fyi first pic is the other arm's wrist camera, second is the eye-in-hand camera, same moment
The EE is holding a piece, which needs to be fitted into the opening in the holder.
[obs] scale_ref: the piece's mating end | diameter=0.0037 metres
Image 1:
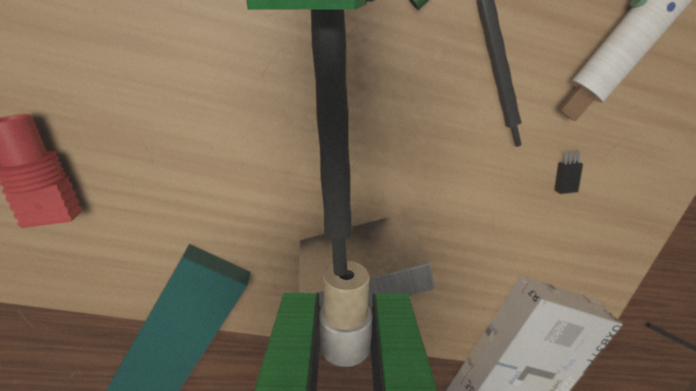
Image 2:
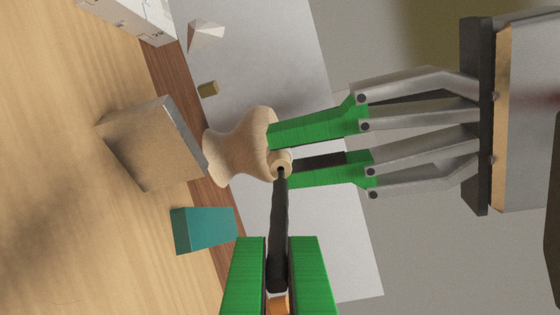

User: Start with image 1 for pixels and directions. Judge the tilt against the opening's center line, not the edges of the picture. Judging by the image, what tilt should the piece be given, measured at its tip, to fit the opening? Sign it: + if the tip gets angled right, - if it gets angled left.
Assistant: -3°
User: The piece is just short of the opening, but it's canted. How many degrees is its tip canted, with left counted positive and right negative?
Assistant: -3°
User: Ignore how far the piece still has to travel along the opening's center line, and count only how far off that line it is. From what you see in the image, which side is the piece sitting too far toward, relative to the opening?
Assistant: The left
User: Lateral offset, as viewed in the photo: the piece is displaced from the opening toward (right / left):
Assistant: Left
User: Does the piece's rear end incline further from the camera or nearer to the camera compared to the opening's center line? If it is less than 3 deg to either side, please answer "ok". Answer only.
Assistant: Further
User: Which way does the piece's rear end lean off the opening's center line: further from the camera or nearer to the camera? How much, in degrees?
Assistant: Further, 5 deg
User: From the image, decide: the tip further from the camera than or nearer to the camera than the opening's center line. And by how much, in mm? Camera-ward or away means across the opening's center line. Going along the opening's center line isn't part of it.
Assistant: Nearer, 0.1 mm
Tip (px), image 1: [340, 272]
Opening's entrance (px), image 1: [346, 274]
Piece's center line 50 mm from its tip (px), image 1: [330, 76]
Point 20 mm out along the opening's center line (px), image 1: [347, 210]
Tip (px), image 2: [281, 172]
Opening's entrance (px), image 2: [280, 169]
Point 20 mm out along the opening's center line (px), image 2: [282, 186]
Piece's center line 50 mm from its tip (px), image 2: [278, 231]
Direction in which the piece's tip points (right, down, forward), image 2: [0.04, -0.43, 0.90]
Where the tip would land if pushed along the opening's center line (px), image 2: [281, 172]
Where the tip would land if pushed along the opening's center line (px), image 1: [340, 274]
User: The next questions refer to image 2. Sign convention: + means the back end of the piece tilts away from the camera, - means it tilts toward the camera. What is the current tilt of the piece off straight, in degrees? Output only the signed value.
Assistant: +3
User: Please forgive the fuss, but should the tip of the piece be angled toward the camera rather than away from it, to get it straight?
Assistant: No
